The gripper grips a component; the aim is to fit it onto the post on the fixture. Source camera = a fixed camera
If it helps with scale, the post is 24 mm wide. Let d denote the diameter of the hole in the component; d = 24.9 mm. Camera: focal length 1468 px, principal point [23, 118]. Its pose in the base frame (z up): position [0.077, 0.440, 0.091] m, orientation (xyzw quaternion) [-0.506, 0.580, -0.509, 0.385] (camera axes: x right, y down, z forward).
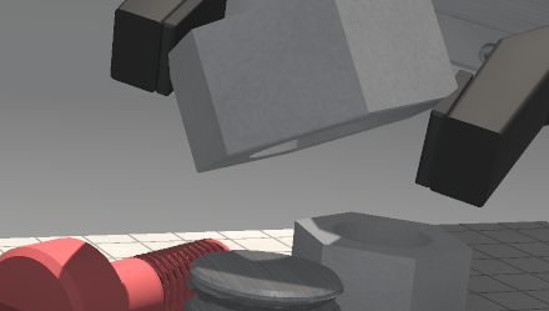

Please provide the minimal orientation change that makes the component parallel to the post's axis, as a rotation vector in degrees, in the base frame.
[15, -21, 0]
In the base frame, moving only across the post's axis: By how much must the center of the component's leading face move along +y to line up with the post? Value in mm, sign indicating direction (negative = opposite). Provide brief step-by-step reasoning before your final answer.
Move right ≈ -6.8 mm, along [-0.39, -0.92, 0.00]
Move to the far side ≈ -18.9 mm, along [0.92, -0.39, 0.00]
y: -6.8 × -0.92 + -18.9 × -0.39 = 13.6 mm
=> +13.6
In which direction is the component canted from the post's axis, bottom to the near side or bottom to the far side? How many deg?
near side, 14°
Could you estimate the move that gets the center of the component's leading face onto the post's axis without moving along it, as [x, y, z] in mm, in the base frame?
[-14.7, 13.6, 0.0]
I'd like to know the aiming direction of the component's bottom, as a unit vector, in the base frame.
[-0.36, -0.26, -0.90]
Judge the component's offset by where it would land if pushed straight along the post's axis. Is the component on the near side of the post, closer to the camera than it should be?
No
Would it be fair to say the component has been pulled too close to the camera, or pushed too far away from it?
pushed
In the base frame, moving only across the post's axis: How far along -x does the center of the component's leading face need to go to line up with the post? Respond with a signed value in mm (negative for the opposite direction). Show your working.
Move right ≈ -6.8 mm, along [-0.39, -0.92, 0.00]
Move to the far side ≈ -18.9 mm, along [0.92, -0.39, 0.00]
x: -6.8 × -0.39 + -18.9 × 0.92 = -14.7 mm
=> +14.7
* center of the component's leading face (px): [324, 136]
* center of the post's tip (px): [266, 269]
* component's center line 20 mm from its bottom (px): [289, 18]
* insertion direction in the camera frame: [-0.07, 0.98, 0.19]
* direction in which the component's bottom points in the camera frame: [0.26, 0.96, -0.13]
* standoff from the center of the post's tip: 18.1 mm
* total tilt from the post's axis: 26°
